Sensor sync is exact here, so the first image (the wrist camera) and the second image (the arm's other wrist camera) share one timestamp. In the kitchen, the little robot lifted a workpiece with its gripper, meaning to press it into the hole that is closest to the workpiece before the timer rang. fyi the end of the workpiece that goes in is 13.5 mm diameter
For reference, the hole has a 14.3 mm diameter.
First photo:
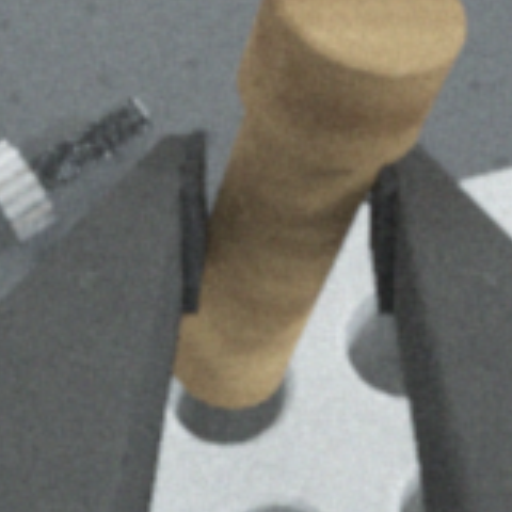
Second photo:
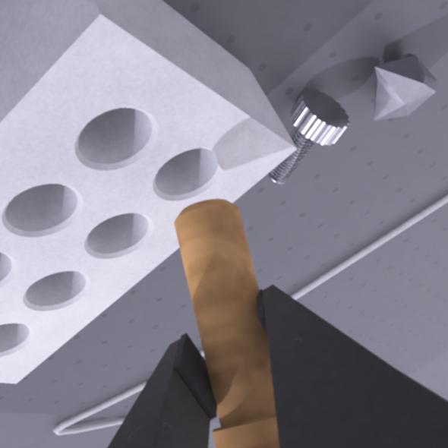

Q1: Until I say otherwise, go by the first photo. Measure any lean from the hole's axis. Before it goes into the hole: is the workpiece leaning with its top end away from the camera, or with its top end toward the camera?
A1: away

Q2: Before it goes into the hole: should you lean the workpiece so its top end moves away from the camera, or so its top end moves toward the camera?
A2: toward

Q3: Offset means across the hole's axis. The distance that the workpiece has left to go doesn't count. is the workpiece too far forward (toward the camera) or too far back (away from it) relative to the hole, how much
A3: too far forward, 1 mm

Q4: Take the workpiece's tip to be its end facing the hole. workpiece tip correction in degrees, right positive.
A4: 16
